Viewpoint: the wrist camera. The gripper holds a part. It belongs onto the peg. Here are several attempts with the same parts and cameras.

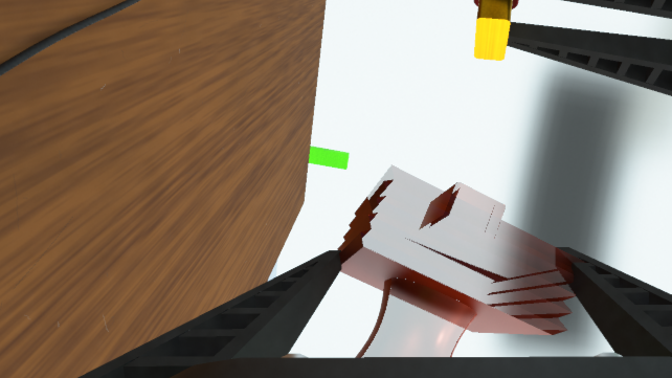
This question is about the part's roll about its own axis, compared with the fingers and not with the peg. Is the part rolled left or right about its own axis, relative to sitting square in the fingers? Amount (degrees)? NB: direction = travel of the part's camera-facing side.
Right, 21°

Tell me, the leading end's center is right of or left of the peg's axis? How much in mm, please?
Left, 1.8 mm
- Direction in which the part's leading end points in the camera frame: [0.37, -0.87, 0.33]

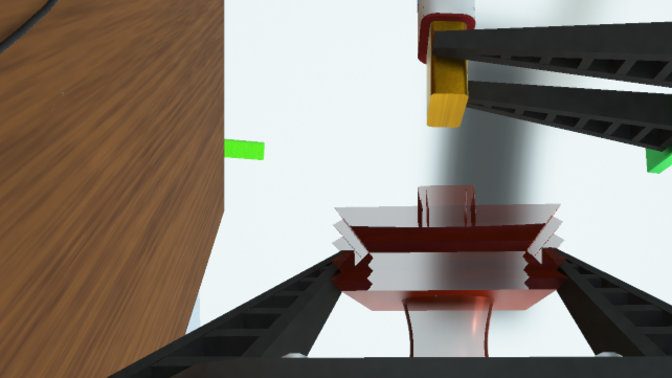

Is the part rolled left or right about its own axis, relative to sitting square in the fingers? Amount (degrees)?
0°

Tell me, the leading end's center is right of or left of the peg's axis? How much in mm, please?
Left, 0.4 mm
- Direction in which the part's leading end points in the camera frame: [0.00, -0.95, 0.31]

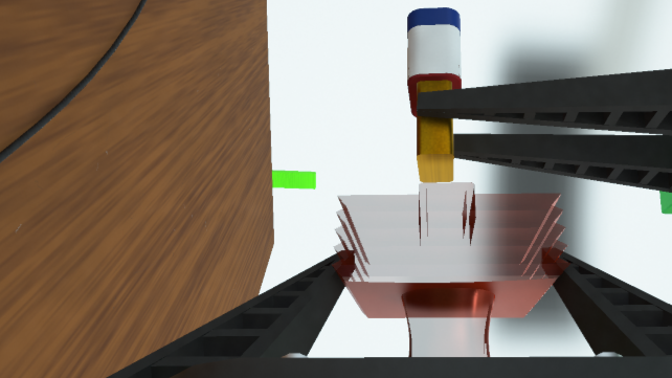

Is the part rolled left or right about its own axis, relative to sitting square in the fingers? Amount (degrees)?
Right, 2°

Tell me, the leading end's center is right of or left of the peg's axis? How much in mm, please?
Right, 2.9 mm
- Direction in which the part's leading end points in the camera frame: [0.00, -0.91, 0.41]
